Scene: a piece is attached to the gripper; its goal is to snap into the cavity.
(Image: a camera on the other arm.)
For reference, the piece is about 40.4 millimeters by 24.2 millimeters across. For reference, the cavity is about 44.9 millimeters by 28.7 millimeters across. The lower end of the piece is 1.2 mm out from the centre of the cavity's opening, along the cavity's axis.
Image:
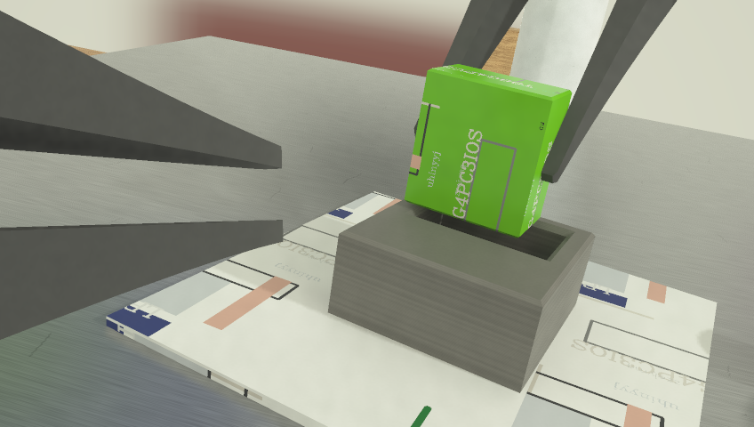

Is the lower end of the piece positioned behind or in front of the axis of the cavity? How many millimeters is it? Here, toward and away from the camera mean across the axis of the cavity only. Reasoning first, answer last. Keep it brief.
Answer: Leading end at (472, 210), cavity at (491, 222)
Gap along the axis ≈ 1.2 mm
Pushed straight in, it lands at (471, 214)
Its miss has a component of 3.8 px away from the viewer
Scale that way ≈ 1.0 px/mm
Offset = 3.8 / 1.0 = 3.8 mm
=> 3.8 mm behind
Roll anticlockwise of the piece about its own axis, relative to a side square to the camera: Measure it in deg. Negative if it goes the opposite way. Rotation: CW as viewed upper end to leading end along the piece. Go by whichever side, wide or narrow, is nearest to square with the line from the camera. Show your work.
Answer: Across its leading end, its midline runs from (421, 194) to (526, 228)
Square to the camera, that would run from (416, 198) to (529, 223)
So it's rolled about 17° clockwise
=> -17
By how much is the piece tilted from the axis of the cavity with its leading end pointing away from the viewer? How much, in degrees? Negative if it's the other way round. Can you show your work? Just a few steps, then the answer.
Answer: Leading end at (472, 210)
30 mm back along its center line: (491, 125)
If it were straight, that would be at (490, 125)
The difference has a component of 0.0 px toward the viewer
At about 0.65 px/mm, that's 0.0 / 0.65 = 0.0 mm
Its upper end leans asin(0.0 / 30) = 0° that way
=> 0
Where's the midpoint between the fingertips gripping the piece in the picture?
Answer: (481, 158)
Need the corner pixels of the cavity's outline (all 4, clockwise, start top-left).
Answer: (413, 213), (447, 193), (568, 231), (545, 257)
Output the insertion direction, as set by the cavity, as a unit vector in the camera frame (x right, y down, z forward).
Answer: [-0.15, 0.92, 0.35]
